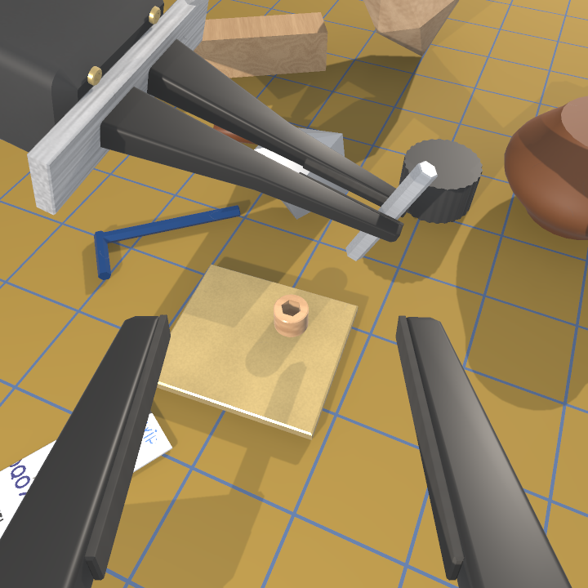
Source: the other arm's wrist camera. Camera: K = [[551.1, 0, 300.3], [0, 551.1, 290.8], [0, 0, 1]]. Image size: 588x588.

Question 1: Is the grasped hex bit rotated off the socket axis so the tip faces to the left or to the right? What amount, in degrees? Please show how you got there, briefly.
Tip at (353, 253)
30 mm back along its center line: (399, 202)
If it were straight, that would be at (361, 189)
The difference has a component of 38.4 px to the right
At about 3.23 px/mm, that's 38.4 / 3.23 = 11.9 mm
Its back end leans asin(11.9 / 30) = 23° that way, so its tip points to the left
So: left, 23 degrees

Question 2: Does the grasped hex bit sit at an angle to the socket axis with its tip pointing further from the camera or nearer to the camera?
further

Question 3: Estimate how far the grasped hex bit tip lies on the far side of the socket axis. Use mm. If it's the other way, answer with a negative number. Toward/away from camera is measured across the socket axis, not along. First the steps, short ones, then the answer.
Tip at (353, 253), socket at (291, 307)
Gap along the axis ≈ 10.7 mm
Pushed straight in, it lands at (350, 272)
Its miss has a component of 39.0 px further from the camera
Scale that way ≈ 2.2 px/mm
Offset = 39.0 / 2.2 = 17.7 mm
So: 17.7

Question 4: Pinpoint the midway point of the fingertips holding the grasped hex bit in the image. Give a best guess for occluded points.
(403, 220)

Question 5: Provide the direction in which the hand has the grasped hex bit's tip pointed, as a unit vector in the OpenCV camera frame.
[-0.40, 0.48, 0.78]

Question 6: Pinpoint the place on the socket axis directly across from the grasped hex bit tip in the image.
(290, 289)

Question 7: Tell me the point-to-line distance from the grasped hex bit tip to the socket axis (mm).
27.3 mm
